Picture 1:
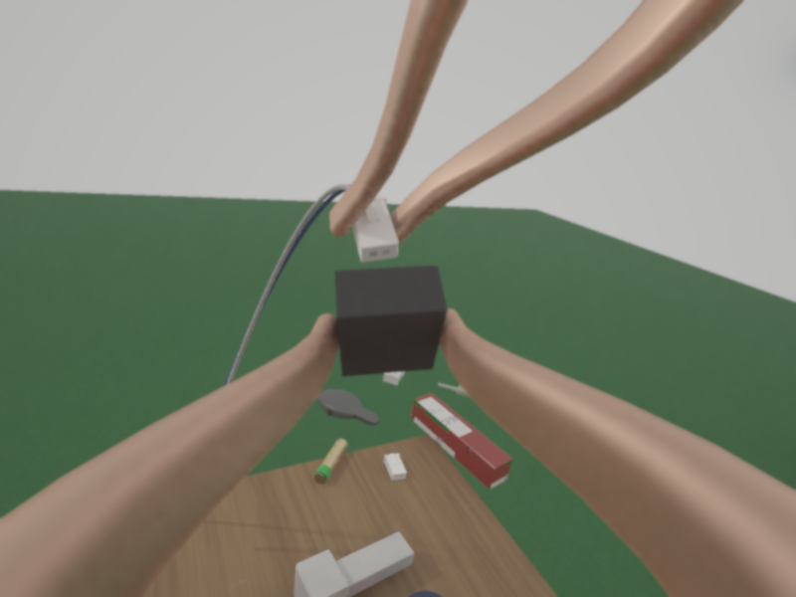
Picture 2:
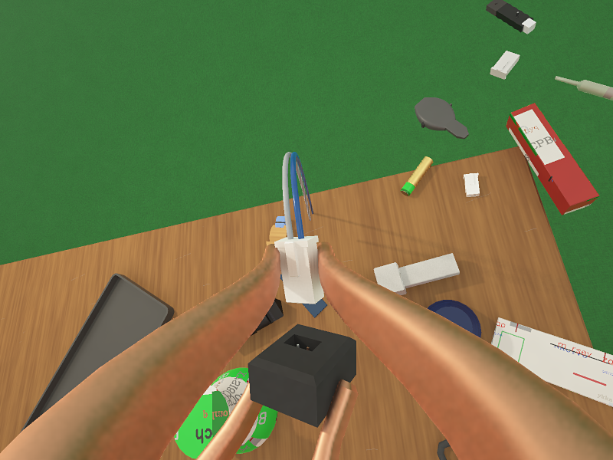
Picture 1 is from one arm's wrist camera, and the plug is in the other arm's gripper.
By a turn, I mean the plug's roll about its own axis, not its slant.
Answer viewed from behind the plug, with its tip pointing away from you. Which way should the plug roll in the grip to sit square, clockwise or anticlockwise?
Anticlockwise

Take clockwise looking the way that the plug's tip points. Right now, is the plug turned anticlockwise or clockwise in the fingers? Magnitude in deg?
Clockwise, 31°
